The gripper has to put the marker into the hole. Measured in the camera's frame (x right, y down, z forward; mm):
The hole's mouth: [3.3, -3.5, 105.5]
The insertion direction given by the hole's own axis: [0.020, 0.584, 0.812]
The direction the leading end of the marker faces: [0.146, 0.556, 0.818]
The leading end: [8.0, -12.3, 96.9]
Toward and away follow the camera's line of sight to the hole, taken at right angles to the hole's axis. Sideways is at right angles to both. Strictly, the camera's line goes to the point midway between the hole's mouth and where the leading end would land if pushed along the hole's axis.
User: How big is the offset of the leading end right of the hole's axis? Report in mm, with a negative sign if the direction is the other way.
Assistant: 5

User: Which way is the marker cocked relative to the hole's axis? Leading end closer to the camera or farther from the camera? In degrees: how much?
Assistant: 2° farther

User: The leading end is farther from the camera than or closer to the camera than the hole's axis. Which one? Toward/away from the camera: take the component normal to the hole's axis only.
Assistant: Farther

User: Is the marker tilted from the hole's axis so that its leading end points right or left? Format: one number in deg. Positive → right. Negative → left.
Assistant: 7
